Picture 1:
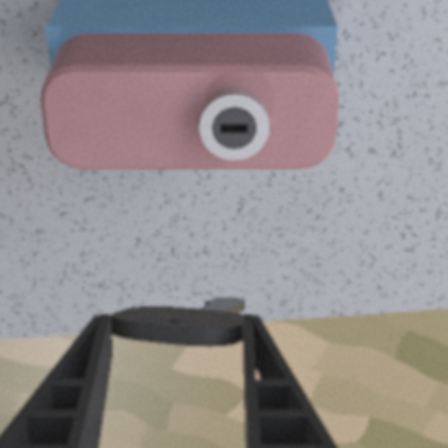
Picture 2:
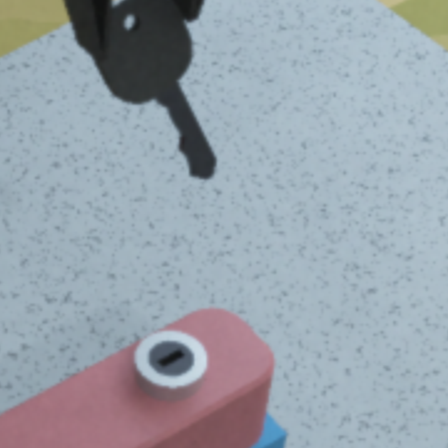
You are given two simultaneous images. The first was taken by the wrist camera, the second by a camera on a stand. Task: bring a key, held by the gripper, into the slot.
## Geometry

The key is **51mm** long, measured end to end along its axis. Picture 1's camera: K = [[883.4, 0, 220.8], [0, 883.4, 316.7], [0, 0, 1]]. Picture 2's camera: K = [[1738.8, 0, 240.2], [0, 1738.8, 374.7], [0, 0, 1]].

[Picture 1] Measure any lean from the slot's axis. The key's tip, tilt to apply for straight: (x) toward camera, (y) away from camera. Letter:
x

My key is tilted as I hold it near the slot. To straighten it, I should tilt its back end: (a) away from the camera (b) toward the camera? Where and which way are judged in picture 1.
a

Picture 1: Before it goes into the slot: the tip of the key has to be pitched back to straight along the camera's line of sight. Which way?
Toward the lens

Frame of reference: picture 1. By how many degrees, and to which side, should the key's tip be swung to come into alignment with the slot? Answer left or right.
14 degrees, left

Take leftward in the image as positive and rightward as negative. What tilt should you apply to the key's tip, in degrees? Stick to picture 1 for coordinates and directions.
14°

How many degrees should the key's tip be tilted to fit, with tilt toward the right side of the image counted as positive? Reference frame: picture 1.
-14°

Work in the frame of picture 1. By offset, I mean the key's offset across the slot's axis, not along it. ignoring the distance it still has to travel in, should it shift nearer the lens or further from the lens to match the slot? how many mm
nearer the lens, 8.2 mm

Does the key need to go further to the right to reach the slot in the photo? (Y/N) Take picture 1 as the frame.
Y

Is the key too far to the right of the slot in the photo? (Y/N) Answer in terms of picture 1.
N

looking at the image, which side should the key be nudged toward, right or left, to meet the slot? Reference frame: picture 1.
right
